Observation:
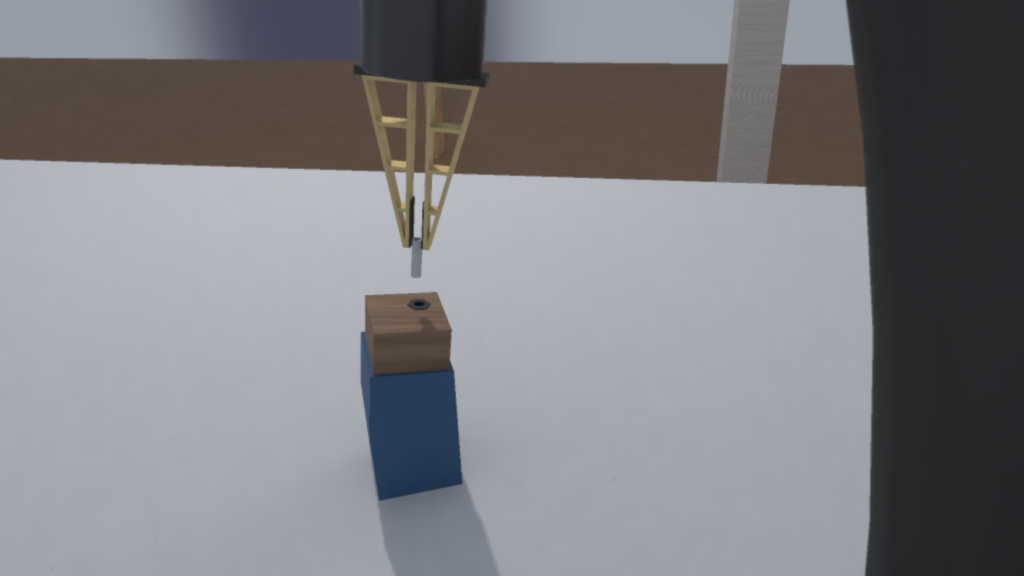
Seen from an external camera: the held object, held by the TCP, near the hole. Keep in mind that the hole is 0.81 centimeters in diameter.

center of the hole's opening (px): (419, 303)
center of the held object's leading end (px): (415, 275)
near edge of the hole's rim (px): (419, 306)
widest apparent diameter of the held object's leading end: 11 px
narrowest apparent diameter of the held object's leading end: 5 px
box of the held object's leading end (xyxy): [410, 273, 421, 278]
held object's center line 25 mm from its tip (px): (417, 244)
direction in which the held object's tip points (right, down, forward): [-0.09, 0.89, 0.44]
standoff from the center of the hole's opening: 0.025 m
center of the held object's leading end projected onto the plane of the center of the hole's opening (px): (414, 306)
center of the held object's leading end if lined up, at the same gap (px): (420, 273)

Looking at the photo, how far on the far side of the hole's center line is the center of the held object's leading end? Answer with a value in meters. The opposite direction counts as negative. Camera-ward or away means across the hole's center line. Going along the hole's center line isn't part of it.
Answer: -0.004

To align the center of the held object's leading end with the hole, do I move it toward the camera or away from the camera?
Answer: away

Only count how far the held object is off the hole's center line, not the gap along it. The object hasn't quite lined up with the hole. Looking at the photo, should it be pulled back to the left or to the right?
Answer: It should be pulled back to the right.

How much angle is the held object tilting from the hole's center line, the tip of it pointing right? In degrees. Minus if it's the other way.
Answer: -1

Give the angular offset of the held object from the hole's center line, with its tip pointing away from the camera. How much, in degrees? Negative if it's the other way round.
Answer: 0
